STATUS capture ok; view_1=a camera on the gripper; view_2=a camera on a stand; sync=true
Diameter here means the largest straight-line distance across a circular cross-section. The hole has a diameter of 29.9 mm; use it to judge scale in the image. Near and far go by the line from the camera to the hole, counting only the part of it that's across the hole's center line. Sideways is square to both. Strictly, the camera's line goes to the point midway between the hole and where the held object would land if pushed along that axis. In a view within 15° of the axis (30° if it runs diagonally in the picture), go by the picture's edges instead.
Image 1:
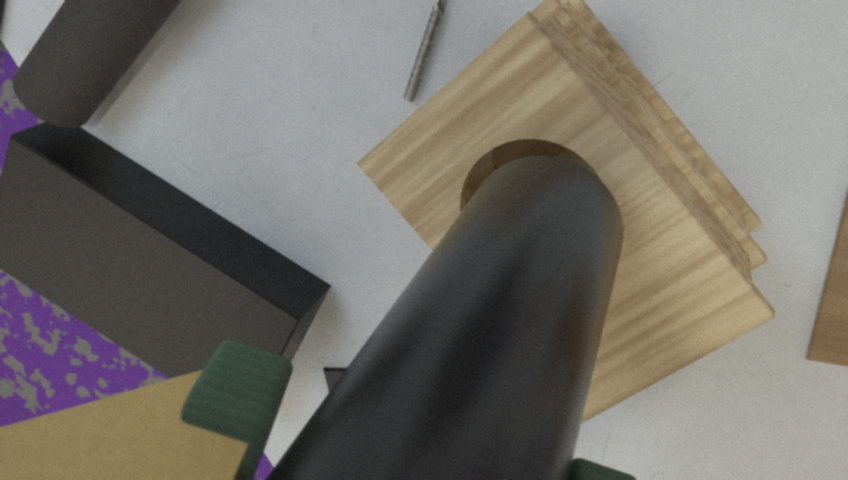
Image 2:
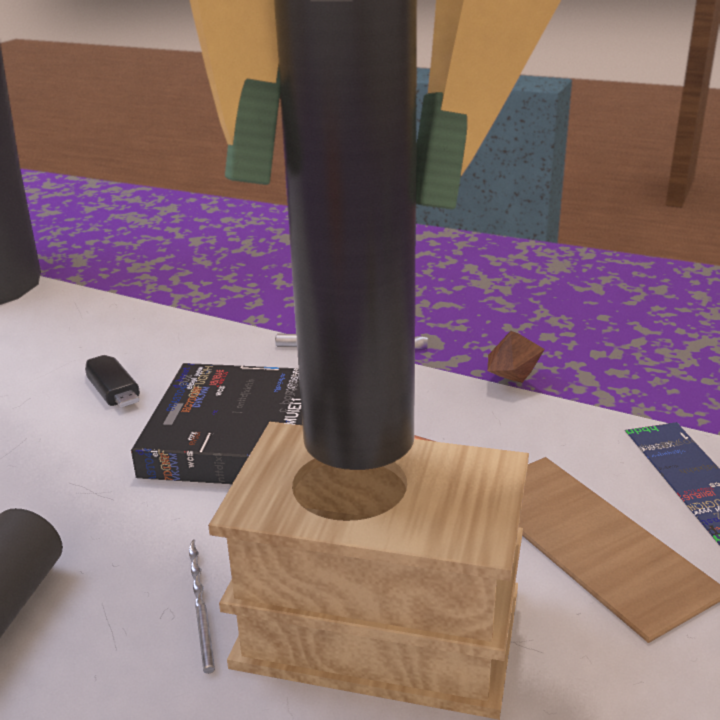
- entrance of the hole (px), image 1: [532, 212]
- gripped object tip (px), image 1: [543, 230]
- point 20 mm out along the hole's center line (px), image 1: [512, 252]
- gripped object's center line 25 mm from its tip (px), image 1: [516, 290]
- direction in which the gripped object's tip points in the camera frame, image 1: [0.30, -0.38, 0.87]
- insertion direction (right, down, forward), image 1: [0.30, -0.38, 0.87]
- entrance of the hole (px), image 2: [349, 483]
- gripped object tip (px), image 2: [358, 436]
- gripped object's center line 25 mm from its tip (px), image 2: [356, 351]
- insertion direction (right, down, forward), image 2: [0.03, 0.87, 0.50]
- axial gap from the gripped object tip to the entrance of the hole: 12.1 mm
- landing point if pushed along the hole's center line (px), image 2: [360, 474]
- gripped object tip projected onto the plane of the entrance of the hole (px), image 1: [554, 207]
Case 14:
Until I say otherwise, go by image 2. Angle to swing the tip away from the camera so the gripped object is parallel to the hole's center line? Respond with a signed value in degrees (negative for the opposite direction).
0
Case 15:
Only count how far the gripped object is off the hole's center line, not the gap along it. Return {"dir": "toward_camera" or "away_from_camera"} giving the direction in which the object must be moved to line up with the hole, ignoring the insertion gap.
{"dir": "toward_camera"}
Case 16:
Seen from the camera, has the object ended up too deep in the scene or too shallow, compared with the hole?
Too deep
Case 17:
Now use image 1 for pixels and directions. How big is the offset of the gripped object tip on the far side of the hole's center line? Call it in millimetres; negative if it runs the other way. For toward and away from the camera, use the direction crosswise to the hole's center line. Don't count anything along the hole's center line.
-2.9
